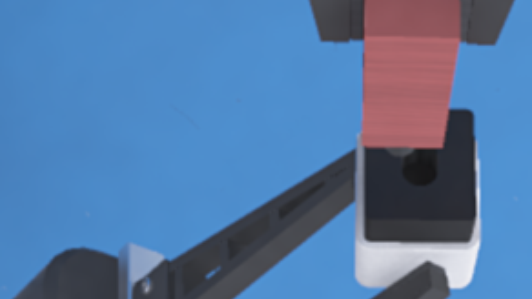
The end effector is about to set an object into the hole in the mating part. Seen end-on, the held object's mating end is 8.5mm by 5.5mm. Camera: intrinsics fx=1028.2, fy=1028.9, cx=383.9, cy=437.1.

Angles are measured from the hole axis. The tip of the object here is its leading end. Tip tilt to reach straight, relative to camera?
2° toward the camera.
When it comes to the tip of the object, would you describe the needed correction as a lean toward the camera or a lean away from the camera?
Toward
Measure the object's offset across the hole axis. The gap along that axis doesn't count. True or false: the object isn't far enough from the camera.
True
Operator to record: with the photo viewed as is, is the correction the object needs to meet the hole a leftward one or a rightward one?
Rightward
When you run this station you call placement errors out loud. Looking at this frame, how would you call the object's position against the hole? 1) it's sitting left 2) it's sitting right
1
